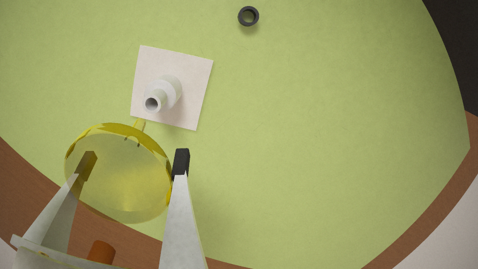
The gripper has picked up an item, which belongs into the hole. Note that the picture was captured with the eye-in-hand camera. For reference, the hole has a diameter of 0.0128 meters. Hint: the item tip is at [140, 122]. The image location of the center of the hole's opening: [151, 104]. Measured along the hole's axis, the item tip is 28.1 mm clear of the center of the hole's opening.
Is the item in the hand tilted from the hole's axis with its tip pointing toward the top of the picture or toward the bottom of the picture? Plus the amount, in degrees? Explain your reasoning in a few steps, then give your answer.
Tip at [140, 122]
50 mm back along its center line: [127, 154]
If it were straight, that would be at [115, 152]
The difference has a component of 2.3 px toward the bottom of the picture
At about 1.44 px/mm, that's 2.3 / 1.44 = 1.6 mm
Its tail end leans asin(1.6 / 50) = 2° that way, so its tip points toward the top of the picture
Final answer: Up, 2 deg
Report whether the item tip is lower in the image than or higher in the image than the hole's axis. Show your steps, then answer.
Tip at [140, 122], hole at [151, 104]
Gap along the axis ≈ 28.1 mm
Pushed straight in, it lands at [150, 111]
Its miss has a component of 7.6 px toward the bottom of the picture
Scale that way ≈ 1.01 px/mm
Offset = 7.6 / 1.01 = 7.5 mm
Final answer: Lower
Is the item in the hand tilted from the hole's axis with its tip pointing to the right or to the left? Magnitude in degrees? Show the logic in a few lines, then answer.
Tip at [140, 122]
50 mm back along its center line: [127, 154]
If it were straight, that would be at [115, 152]
The difference has a component of 10.6 px to the right
At about 1.33 px/mm, that's 10.6 / 1.33 = 8.0 mm
Its tail end leans asin(8.0 / 50) = 9° that way, so its tip points to the left
Final answer: Left, 9 deg
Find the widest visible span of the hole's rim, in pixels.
13 px
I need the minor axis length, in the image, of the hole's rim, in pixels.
12 px
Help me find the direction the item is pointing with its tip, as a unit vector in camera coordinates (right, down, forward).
[-0.24, -0.44, 0.86]
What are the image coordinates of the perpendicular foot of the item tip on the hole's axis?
[141, 114]
